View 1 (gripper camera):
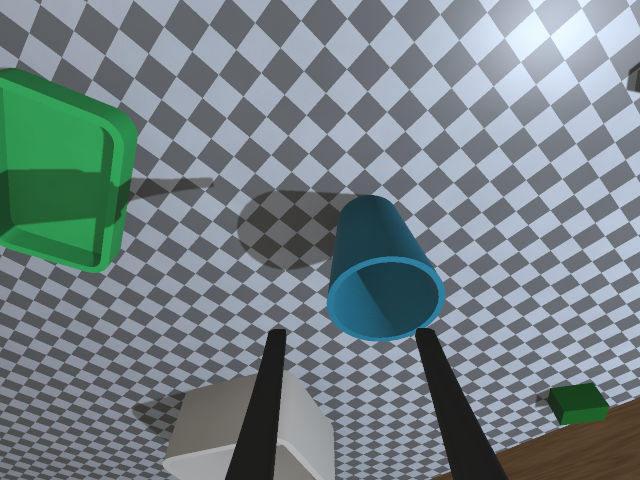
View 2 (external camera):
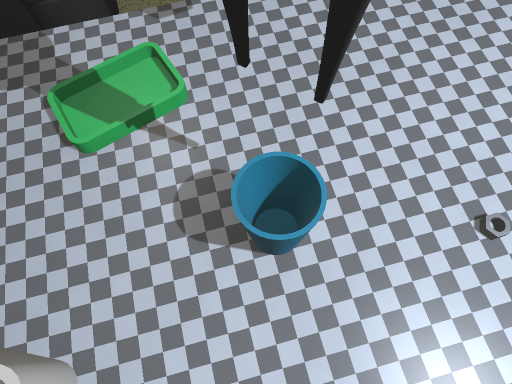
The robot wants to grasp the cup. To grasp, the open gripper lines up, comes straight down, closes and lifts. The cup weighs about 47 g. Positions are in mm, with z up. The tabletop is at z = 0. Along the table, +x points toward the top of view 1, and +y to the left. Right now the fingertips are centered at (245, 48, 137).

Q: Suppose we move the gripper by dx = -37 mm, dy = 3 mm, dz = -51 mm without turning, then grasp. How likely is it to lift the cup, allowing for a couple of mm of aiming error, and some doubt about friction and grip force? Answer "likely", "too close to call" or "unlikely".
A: unlikely

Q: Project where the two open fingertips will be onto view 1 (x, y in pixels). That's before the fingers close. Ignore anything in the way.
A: (291, 304) and (376, 303)

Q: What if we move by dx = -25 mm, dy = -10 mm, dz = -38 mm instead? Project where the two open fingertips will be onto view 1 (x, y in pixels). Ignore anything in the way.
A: (315, 306) and (409, 305)

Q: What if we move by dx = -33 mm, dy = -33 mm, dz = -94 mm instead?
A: (354, 249) and (426, 249)

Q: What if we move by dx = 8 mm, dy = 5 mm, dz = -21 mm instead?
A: (275, 276) and (393, 275)

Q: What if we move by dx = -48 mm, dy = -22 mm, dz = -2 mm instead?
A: (343, 404) and (448, 403)
